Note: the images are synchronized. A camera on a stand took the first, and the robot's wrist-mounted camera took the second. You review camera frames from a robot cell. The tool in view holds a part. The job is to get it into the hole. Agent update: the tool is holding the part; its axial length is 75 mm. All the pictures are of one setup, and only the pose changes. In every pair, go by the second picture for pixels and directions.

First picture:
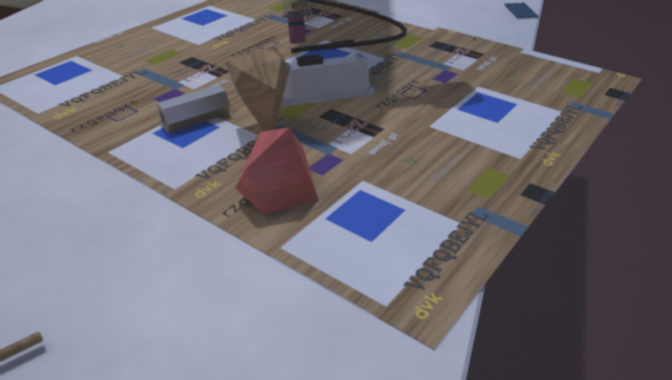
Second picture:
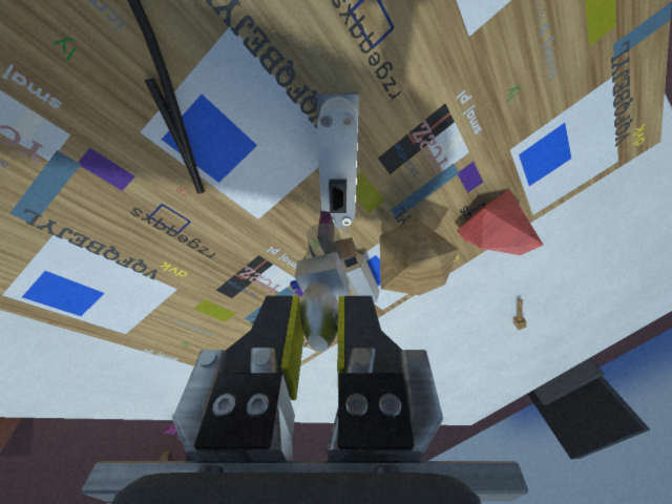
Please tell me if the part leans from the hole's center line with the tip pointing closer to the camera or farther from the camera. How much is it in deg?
farther, 1°
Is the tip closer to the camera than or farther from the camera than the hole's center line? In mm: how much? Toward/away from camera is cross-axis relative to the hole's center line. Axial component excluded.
farther, 6.7 mm
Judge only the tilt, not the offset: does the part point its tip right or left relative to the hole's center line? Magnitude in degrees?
0°
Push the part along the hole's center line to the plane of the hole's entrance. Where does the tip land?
[329, 208]
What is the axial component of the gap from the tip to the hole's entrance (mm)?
10.7 mm

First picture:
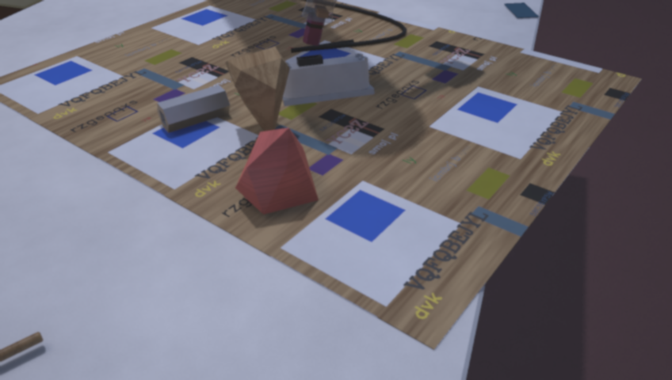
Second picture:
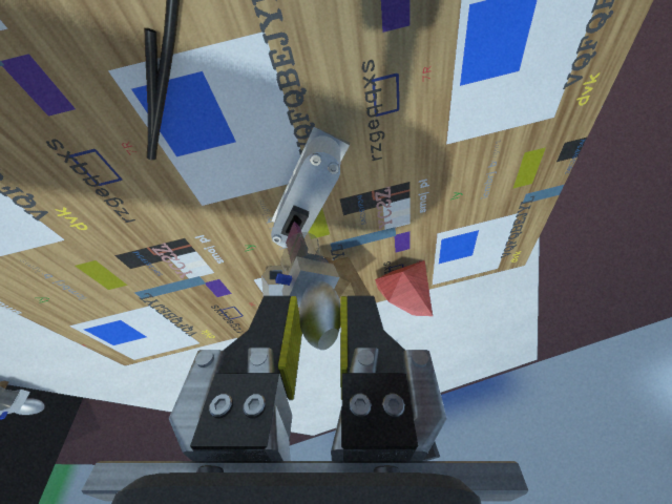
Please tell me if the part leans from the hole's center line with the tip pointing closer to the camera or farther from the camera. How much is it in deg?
farther, 13°
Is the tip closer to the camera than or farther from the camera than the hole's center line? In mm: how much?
closer, 2.4 mm
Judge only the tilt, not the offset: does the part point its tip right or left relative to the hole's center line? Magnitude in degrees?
left, 15°
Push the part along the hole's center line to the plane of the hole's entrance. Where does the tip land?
[295, 222]
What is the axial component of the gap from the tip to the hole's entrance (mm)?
9.8 mm
